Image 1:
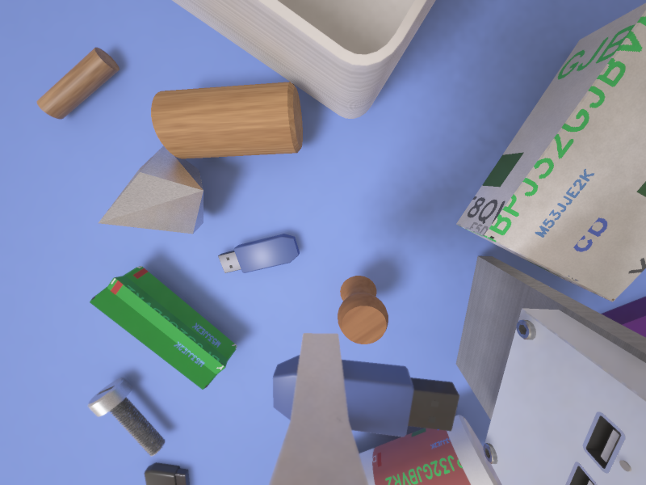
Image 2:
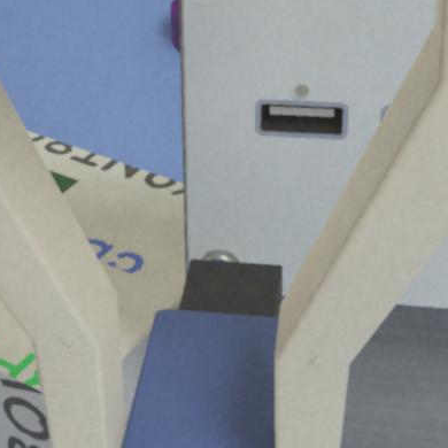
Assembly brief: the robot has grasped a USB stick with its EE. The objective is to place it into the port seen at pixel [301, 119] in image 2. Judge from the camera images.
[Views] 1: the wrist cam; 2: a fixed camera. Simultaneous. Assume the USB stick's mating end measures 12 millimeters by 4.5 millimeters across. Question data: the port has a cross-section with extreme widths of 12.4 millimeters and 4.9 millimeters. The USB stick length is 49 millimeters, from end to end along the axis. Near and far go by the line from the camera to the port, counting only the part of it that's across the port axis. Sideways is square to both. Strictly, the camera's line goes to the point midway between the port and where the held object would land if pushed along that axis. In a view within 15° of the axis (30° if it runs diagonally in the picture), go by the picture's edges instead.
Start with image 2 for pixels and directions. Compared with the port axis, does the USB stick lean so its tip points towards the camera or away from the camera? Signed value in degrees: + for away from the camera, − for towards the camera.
-2

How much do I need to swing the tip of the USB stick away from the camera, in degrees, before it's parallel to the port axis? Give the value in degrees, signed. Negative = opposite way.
2

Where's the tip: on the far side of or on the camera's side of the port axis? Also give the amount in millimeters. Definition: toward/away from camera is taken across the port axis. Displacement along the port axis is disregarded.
Far side, 2 mm

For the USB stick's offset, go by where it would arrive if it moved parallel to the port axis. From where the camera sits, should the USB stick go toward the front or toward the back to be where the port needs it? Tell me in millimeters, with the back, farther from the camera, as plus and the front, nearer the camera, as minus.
-2 mm

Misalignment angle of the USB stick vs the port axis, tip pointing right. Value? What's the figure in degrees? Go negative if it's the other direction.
1

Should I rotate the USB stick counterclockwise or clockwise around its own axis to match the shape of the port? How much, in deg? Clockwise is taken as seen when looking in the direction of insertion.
Clockwise, 1°

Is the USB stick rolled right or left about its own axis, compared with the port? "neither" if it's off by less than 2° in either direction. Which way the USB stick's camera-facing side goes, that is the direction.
neither

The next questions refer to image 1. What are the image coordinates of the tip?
[452, 406]

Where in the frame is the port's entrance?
[602, 442]

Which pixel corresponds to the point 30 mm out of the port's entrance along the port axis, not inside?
[482, 433]

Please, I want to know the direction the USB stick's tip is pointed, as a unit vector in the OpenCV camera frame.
[0.99, 0.06, -0.09]

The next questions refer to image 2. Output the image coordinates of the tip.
[236, 274]

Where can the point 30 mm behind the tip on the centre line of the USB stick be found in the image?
[205, 441]

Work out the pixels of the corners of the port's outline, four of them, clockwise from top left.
[260, 103], [343, 107], [342, 135], [260, 130]

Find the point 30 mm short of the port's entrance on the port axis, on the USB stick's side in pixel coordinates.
[289, 230]

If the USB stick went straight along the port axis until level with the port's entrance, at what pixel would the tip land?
[259, 127]

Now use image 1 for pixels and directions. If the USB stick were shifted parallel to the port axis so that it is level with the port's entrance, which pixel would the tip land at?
[603, 416]
